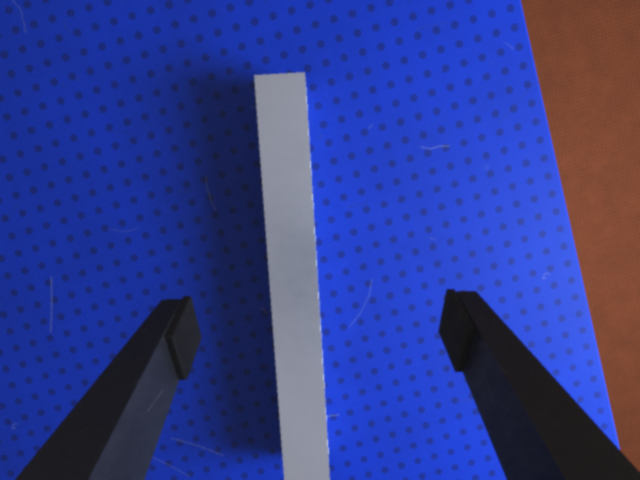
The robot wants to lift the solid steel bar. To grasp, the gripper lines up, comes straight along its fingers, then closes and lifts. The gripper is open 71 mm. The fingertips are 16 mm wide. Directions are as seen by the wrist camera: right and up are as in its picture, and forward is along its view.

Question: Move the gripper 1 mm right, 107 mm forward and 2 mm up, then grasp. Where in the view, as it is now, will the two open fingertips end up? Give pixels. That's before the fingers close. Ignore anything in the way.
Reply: (260, 274) and (382, 271)

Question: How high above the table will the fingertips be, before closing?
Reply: 7 mm

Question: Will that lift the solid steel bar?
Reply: Yes.
